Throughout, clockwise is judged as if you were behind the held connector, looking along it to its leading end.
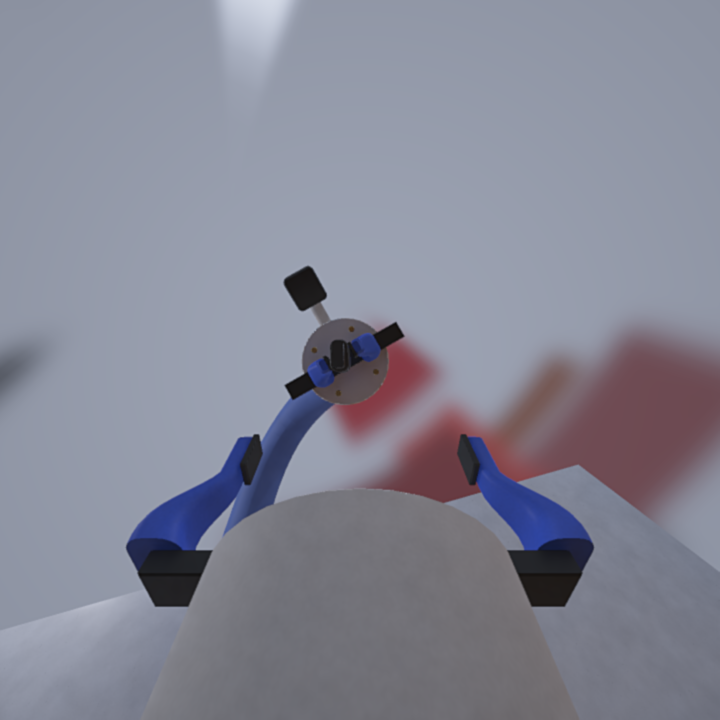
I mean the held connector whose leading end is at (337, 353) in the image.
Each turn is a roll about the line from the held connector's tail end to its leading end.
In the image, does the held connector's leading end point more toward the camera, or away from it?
Toward
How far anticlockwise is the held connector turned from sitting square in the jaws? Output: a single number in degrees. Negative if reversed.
27
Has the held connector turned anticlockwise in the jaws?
Yes
